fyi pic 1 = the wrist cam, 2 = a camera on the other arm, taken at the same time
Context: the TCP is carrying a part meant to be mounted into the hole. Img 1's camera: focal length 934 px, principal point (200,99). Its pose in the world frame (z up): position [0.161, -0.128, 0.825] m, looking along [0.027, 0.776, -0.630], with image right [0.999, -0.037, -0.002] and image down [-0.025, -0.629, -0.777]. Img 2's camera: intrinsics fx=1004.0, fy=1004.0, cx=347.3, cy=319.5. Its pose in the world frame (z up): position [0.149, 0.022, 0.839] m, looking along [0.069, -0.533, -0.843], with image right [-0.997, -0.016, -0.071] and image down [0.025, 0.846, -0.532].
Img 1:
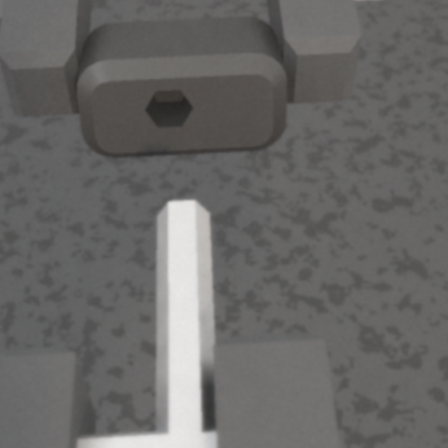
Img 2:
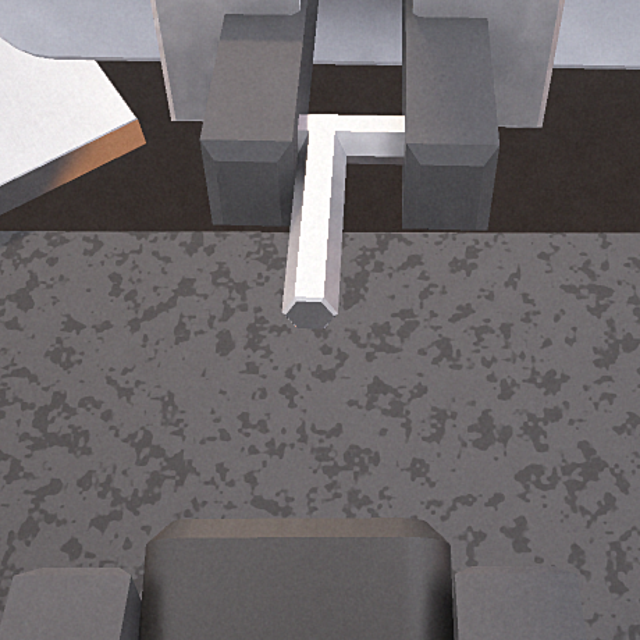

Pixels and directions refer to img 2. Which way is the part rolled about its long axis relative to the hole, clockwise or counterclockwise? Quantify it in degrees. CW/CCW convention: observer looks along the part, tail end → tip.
2 degrees counterclockwise
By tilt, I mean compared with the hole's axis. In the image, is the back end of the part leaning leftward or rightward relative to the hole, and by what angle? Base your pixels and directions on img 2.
Rightward, 2°
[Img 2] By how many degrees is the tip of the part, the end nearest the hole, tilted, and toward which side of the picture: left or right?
2° to the left
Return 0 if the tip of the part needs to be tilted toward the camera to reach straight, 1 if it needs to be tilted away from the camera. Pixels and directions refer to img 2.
1
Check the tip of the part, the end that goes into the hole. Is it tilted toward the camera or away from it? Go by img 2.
Toward the camera
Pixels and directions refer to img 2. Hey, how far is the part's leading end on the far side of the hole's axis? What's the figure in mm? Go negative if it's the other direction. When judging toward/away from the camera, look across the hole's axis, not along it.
+1
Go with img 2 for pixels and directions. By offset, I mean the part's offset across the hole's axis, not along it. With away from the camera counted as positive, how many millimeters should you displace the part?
-1 mm
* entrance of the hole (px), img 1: (169,109)
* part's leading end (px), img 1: (183,212)
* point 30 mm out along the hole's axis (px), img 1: (170,227)
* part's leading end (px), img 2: (309,315)
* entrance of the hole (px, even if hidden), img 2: (319,527)
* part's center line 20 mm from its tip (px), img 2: (318,200)
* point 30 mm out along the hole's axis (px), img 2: (323,278)
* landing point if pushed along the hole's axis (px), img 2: (305,529)
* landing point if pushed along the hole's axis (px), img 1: (180,113)
